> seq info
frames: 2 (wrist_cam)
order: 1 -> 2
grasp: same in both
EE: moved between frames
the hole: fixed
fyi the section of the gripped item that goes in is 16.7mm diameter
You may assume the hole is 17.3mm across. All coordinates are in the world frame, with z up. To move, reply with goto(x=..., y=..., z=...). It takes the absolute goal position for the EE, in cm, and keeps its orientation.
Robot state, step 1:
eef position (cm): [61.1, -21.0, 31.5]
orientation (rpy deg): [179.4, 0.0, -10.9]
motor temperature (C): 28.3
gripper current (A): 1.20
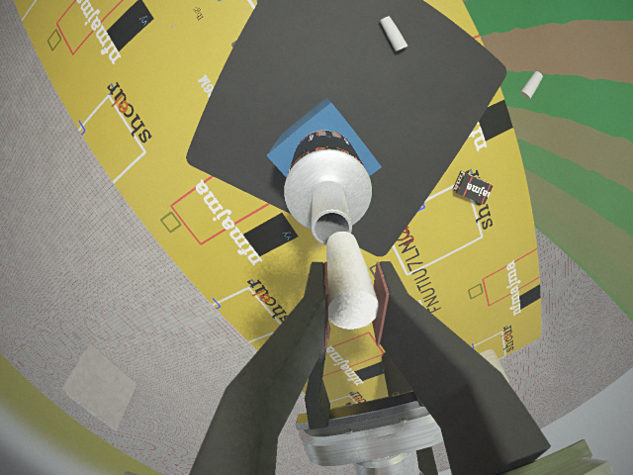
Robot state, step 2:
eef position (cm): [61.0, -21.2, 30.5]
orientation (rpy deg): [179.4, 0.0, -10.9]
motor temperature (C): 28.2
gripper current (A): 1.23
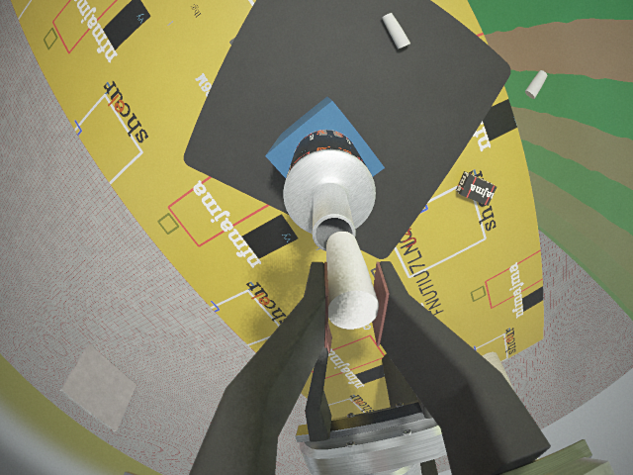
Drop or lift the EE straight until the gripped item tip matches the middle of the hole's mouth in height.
goto(x=61.0, y=-21.2, z=30.1)
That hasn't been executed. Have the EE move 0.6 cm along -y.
goto(x=61.0, y=-21.8, z=30.5)
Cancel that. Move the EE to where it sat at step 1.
goto(x=61.1, y=-21.0, z=31.5)
